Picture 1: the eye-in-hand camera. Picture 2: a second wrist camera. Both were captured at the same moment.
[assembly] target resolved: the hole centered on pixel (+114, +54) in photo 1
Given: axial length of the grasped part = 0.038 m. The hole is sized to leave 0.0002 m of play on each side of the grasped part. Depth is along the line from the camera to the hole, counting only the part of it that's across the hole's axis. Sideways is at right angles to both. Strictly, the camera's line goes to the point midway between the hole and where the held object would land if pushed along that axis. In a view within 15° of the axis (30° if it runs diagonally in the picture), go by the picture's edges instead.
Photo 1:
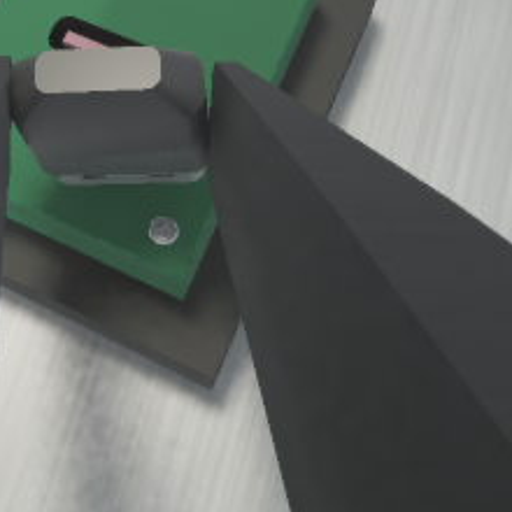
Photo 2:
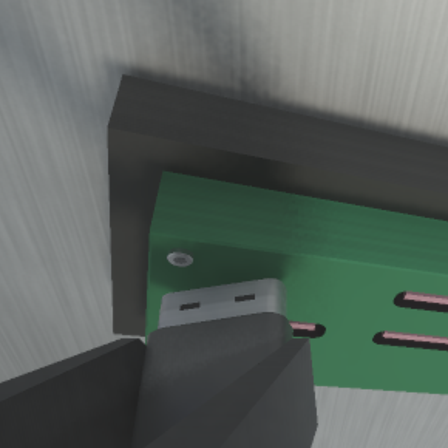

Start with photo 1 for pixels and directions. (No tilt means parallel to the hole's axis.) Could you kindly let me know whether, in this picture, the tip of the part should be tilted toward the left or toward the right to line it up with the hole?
The tip should be tilted toward the left.

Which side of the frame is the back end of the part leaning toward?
Left

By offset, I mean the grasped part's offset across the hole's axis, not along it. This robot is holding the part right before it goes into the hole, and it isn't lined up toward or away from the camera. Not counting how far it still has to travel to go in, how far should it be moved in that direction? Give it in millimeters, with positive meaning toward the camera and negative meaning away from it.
-20.4 mm

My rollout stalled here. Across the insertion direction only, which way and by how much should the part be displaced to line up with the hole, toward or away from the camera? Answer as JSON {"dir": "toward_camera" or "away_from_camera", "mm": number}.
{"dir": "away_from_camera", "mm": 20.4}

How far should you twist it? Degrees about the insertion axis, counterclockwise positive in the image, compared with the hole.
-25

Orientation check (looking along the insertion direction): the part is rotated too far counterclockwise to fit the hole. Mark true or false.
True

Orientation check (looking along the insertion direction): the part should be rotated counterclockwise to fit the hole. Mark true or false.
False
